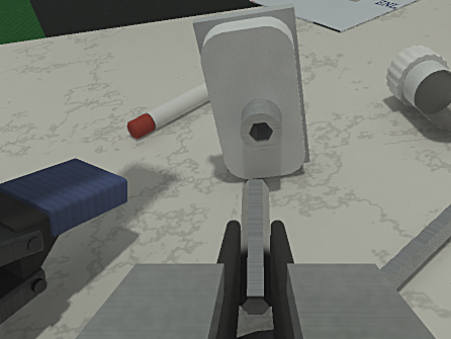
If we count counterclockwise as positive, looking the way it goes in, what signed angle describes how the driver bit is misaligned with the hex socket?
-9°

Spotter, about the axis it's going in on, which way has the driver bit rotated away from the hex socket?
Clockwise

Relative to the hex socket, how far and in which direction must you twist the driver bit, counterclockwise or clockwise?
Twist it 9° counterclockwise.

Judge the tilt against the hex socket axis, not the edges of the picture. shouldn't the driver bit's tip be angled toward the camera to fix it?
no

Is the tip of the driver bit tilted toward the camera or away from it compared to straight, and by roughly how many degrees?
Toward the camera, 2°

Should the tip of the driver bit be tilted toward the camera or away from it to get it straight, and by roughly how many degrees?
Away from the camera, 2°

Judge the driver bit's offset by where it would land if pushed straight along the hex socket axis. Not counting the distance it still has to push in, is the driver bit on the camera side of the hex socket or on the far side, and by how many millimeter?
On the far side, 2.5 mm.

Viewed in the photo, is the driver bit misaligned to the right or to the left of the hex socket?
Left

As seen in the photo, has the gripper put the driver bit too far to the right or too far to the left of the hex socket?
It has put it too far to the left.

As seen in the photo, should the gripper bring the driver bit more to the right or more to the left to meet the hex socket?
It should bring it more to the right.
